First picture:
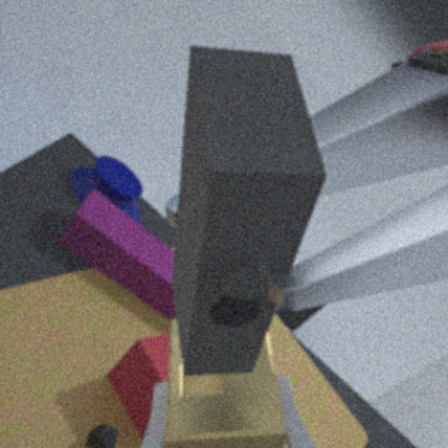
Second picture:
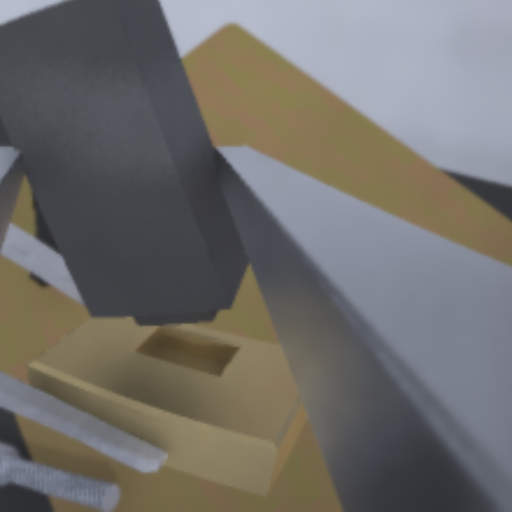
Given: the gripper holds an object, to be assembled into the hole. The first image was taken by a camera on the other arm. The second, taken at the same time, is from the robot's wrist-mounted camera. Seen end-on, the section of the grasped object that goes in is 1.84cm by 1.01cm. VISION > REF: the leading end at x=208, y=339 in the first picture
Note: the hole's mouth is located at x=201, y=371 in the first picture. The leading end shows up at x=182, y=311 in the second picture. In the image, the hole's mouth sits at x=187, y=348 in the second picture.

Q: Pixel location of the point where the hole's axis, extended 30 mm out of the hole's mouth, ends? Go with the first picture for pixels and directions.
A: x=193, y=290

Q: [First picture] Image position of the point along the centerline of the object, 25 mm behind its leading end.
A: x=219, y=285

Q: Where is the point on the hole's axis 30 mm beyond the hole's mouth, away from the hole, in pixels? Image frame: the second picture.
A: x=193, y=239

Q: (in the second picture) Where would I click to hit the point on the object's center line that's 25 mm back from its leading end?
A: x=144, y=219

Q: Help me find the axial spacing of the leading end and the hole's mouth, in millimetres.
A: 12.7

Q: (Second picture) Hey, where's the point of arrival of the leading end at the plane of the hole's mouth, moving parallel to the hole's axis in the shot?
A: x=180, y=354

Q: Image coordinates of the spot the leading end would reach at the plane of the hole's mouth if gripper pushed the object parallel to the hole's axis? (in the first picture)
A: x=211, y=371

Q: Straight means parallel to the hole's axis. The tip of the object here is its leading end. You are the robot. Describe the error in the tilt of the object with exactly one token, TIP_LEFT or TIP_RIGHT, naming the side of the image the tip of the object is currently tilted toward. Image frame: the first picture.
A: TIP_LEFT

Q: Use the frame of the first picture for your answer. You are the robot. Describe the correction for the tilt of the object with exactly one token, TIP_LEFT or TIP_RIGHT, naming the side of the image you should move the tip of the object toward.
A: TIP_RIGHT

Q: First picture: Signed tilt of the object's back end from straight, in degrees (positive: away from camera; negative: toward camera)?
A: -18.9°

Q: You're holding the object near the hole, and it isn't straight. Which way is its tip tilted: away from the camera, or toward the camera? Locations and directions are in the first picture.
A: away

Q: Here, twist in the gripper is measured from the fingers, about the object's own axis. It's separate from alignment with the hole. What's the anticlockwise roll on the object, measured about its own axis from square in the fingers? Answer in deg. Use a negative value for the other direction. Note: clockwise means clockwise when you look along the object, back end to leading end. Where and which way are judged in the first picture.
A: -25.8

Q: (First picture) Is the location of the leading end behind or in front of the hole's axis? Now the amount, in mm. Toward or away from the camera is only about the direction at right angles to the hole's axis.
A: 0.4 mm in front

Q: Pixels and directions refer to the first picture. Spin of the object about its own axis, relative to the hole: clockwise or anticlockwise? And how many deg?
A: 6.3° anticlockwise

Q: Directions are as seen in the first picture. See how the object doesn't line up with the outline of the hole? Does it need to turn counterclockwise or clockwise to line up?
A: clockwise
